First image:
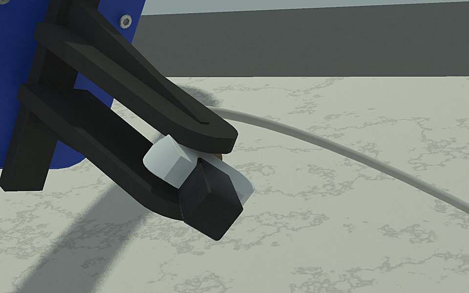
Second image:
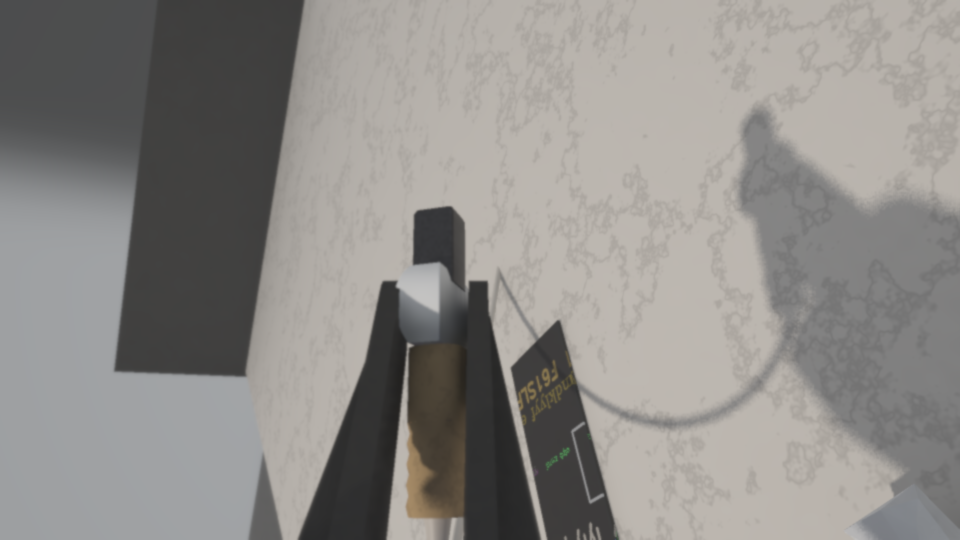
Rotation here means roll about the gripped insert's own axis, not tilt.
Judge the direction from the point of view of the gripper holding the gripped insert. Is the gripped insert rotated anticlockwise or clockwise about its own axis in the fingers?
Anticlockwise
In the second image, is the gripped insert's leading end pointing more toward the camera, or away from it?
Away
